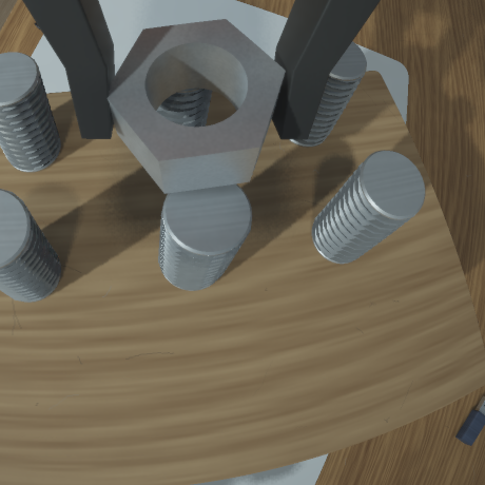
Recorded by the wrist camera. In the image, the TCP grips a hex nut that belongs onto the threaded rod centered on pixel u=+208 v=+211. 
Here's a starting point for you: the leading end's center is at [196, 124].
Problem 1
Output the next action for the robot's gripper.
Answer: Swing the hex nut's tail end 4.4 degrees right and 5.8 degrees to the far side, pivoting on its leading end. Shift the hex nut 6.9 mm right and 19.7 mm to the near side. Then push it straight on.
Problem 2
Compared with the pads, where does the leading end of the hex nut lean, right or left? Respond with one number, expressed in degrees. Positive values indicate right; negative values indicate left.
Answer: 5.0
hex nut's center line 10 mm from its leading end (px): [196, 101]
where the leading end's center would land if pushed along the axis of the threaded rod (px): [195, 129]
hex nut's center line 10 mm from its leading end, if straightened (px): [201, 97]
